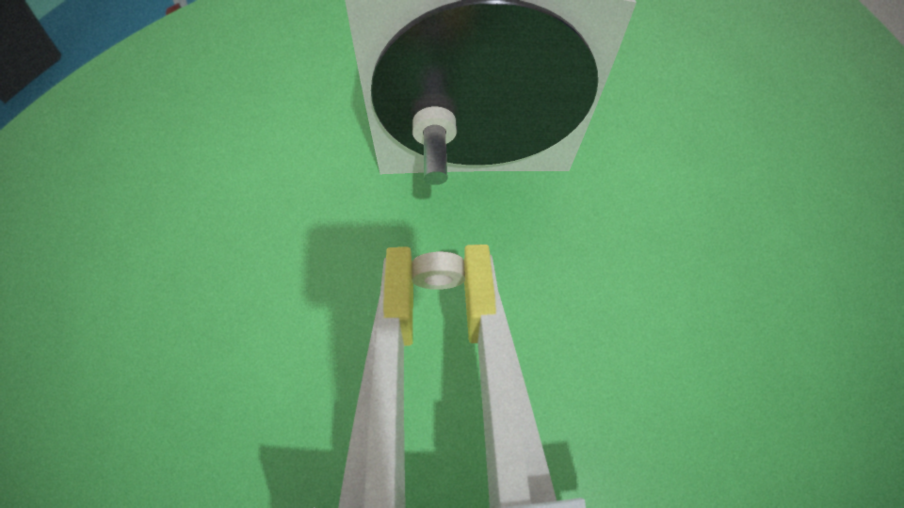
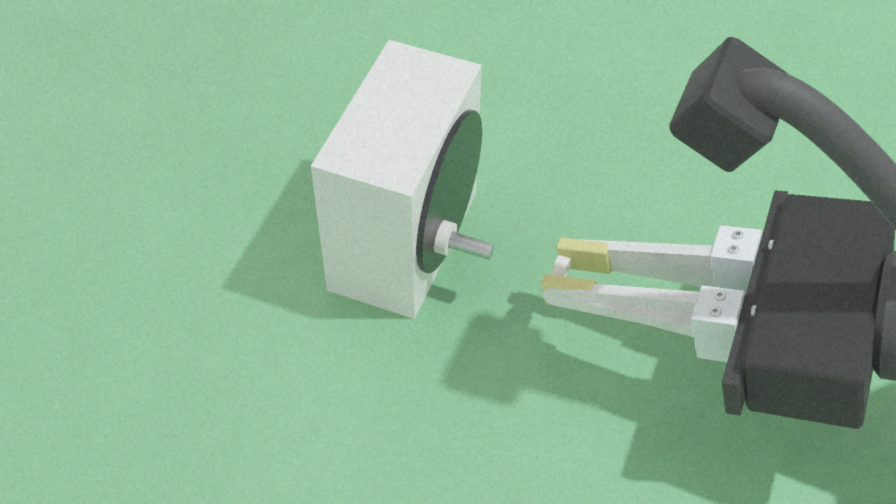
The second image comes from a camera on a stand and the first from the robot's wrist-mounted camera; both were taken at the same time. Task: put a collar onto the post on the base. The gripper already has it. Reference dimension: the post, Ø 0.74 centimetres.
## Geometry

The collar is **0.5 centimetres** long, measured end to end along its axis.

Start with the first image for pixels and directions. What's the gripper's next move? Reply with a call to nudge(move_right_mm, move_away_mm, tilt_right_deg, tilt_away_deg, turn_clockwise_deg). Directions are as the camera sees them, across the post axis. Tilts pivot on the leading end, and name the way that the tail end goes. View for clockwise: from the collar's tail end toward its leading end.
nudge(0.0, 0.0, 0, 0, 0)
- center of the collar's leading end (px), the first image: [438, 262]
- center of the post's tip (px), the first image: [435, 178]
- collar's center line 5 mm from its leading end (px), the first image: [438, 279]
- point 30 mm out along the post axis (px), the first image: [438, 268]
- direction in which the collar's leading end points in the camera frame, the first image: [-0.04, -0.91, 0.41]
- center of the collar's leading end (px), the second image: [553, 271]
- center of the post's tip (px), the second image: [491, 252]
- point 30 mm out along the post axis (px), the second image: [557, 272]
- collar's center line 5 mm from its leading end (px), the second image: [564, 274]
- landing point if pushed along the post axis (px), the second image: [491, 252]
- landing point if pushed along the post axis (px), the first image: [435, 178]
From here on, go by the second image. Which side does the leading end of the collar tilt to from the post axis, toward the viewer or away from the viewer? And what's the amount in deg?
0°
